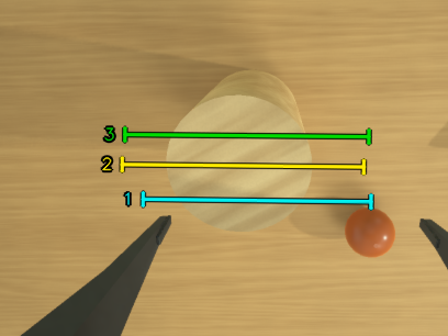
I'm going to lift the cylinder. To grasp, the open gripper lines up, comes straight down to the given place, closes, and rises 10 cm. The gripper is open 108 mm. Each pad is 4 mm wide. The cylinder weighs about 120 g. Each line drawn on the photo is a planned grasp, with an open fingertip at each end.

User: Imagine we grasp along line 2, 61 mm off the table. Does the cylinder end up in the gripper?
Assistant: Yes
